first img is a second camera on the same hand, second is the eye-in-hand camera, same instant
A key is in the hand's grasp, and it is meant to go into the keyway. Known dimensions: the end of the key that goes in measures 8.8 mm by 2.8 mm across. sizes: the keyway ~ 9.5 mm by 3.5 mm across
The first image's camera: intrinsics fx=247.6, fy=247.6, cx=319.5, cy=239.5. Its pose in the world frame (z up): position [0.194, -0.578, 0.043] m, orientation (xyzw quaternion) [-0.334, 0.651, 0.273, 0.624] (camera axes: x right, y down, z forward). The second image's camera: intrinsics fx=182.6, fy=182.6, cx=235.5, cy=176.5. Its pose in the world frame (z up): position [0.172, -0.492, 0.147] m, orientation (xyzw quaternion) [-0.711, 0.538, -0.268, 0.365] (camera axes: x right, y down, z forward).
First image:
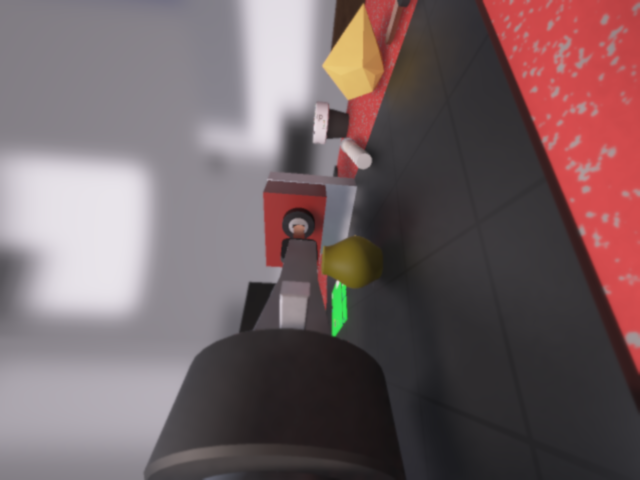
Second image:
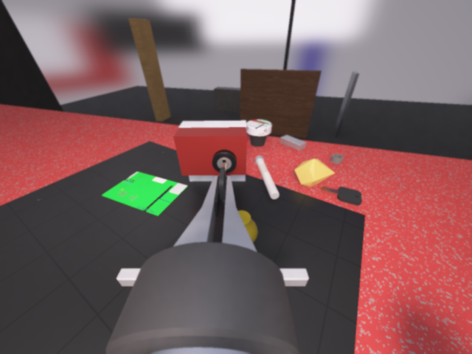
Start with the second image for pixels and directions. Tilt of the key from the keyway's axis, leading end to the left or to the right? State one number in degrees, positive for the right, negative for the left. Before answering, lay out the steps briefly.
Leading end at (224, 164)
30 mm back along its center line: (222, 183)
If it were straight, that would be at (222, 182)
The difference has a component of 0.0 px to the left
At about 1.1 px/mm, that's 0.0 / 1.1 = 0.0 mm
Its back end leans asin(0.0 / 30) = 0° that way
=> 0
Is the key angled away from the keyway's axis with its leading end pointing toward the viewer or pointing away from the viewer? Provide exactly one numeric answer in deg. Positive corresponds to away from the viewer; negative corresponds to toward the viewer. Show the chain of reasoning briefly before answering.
Leading end at (224, 164)
30 mm back along its center line: (222, 183)
If it were straight, that would be at (222, 182)
The difference has a component of 1.2 px away from the viewer
At about 0.86 px/mm, that's 1.2 / 0.86 = 1.4 mm
Its back end leans asin(1.4 / 30) = 3° that way, so its leading end points toward the viewer
=> -3
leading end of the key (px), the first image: (299, 226)
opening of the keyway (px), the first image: (298, 226)
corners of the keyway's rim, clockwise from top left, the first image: (292, 224), (304, 225), (304, 228), (292, 228)
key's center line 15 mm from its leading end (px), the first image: (299, 237)
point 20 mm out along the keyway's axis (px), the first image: (297, 241)
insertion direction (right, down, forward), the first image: [-0.02, -0.58, 0.82]
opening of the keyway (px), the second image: (224, 163)
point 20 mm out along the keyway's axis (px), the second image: (223, 174)
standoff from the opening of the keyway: 0.2 mm
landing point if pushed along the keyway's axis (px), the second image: (224, 164)
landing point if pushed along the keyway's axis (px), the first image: (299, 226)
